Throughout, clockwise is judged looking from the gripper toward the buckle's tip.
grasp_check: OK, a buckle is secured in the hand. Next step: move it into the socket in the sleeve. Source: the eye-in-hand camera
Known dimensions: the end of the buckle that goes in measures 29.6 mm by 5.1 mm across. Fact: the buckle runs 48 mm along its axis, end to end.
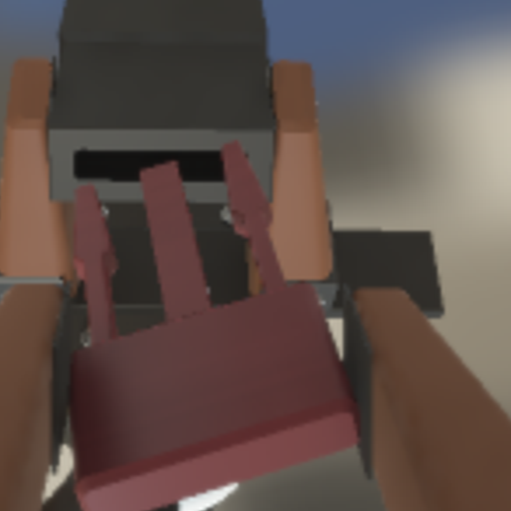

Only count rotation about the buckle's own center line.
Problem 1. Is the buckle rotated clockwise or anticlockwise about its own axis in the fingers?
anticlockwise
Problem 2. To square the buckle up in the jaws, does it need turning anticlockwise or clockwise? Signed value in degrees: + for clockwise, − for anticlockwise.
+13
